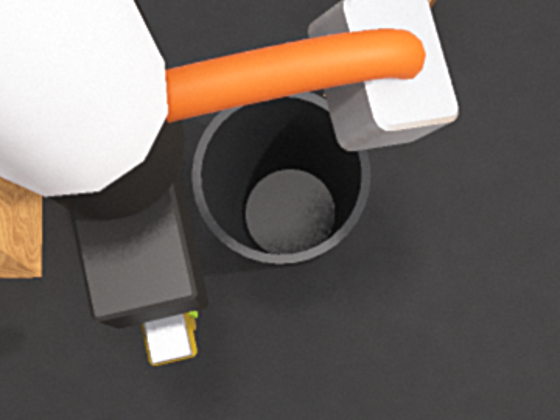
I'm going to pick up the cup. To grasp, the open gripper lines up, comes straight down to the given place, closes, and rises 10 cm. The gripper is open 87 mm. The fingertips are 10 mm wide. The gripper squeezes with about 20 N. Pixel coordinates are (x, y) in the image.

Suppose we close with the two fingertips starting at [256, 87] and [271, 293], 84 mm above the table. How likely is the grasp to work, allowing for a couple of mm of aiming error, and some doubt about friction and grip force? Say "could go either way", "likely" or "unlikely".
likely
